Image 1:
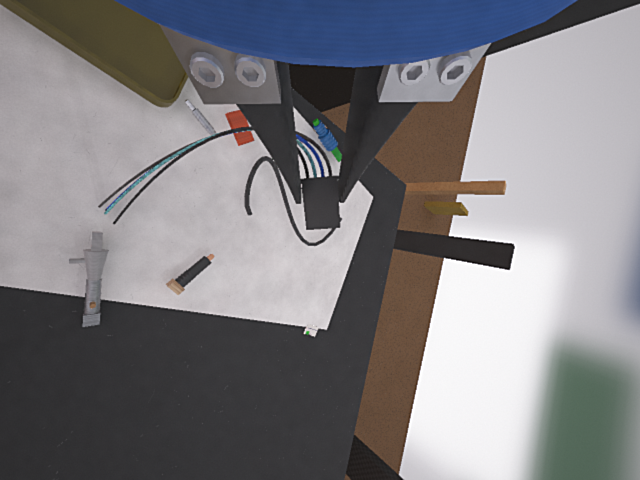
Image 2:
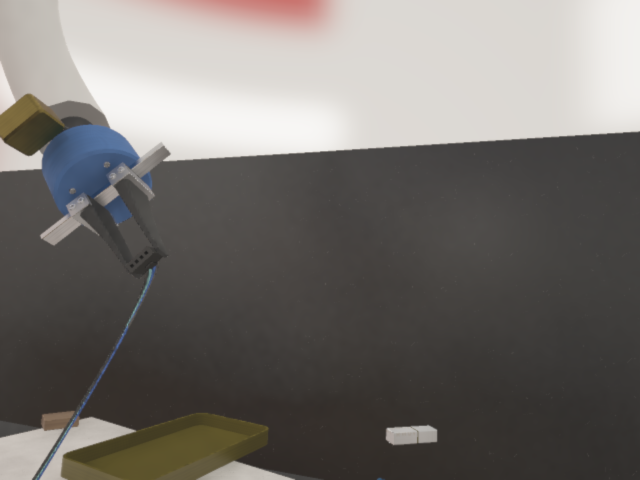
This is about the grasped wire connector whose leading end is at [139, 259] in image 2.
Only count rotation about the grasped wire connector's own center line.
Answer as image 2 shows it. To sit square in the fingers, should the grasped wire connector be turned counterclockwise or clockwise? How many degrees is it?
Clockwise, 5°
